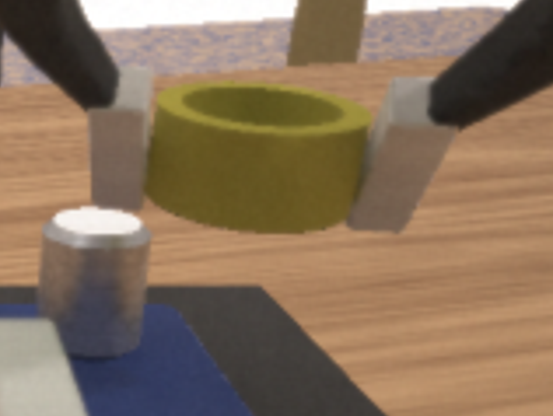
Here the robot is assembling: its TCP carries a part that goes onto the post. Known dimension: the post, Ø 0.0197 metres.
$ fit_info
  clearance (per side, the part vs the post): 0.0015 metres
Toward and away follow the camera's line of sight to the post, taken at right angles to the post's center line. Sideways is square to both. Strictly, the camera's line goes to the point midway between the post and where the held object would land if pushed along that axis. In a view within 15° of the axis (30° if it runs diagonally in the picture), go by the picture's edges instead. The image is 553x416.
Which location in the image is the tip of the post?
[97, 221]

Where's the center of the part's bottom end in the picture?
[243, 199]

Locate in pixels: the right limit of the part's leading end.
[348, 210]

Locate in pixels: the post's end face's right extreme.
[141, 224]

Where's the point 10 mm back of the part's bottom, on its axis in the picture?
[254, 137]

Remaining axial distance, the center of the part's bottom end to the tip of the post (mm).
11.8 mm

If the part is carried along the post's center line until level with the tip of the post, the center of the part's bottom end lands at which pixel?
[233, 269]

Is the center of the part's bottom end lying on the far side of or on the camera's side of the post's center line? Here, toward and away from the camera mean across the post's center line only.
camera's side

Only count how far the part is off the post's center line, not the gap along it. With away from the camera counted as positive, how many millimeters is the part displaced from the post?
-19.5 mm

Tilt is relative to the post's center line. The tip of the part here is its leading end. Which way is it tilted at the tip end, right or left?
left

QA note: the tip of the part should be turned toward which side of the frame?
Right

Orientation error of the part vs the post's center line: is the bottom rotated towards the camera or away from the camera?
away
